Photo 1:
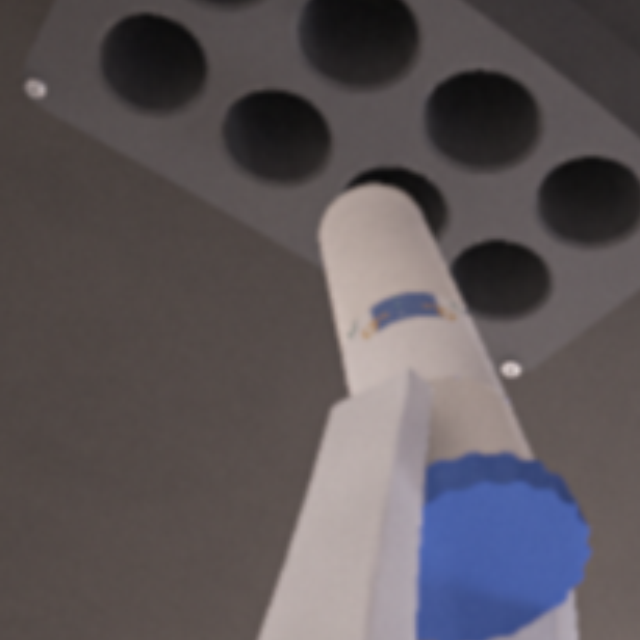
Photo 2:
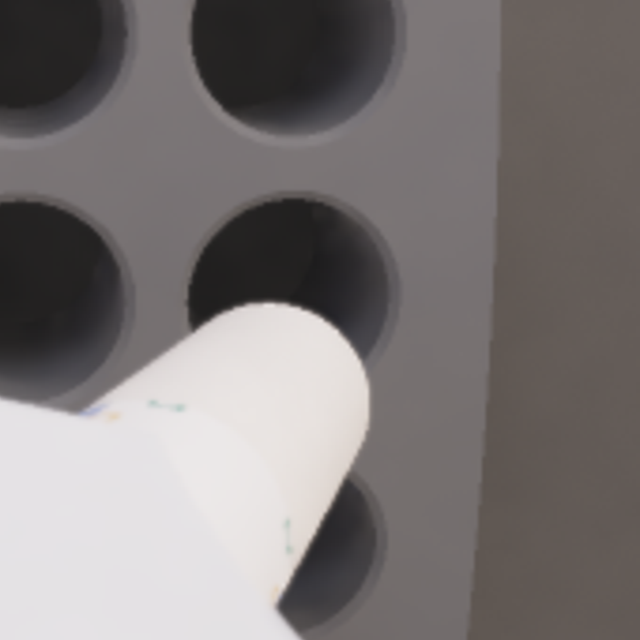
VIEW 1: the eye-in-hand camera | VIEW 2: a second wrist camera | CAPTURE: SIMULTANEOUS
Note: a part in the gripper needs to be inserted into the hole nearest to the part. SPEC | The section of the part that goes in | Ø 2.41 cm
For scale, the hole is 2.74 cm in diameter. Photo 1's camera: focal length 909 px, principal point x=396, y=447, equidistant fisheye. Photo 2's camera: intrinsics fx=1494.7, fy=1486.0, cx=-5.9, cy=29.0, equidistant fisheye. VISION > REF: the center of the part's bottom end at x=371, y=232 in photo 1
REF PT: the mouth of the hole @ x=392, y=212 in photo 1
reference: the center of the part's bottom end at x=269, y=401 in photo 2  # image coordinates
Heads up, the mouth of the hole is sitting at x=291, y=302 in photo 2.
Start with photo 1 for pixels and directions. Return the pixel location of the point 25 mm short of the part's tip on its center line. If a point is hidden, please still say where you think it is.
x=387, y=278
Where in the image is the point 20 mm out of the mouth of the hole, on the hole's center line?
x=383, y=261
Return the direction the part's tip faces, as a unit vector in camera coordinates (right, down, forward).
[-0.15, -0.59, 0.79]
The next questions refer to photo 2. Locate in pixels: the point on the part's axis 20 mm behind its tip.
x=235, y=441
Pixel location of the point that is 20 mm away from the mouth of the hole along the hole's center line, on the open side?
x=323, y=336
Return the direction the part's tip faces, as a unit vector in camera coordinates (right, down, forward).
[0.36, 0.03, 0.93]
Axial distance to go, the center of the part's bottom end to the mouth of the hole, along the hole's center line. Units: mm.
21 mm
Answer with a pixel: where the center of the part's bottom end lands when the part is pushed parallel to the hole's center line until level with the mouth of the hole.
x=242, y=358
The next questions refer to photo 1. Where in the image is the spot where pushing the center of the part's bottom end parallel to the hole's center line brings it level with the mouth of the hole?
x=382, y=181
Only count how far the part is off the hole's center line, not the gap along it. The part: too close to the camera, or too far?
Too close
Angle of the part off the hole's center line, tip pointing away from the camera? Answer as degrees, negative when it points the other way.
+17
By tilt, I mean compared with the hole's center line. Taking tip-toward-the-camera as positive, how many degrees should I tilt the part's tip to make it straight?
17 degrees
